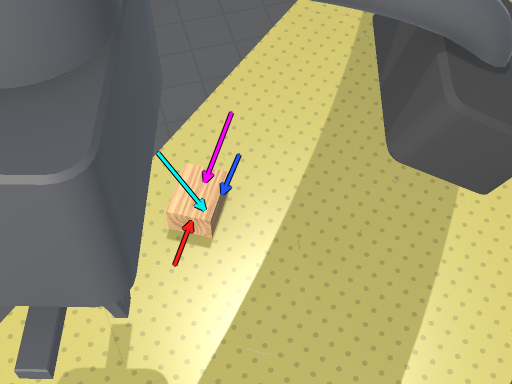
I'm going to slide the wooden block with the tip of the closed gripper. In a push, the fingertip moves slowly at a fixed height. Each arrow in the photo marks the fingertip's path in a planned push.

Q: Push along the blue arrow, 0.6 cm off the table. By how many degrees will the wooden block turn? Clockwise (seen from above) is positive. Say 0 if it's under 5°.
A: 24
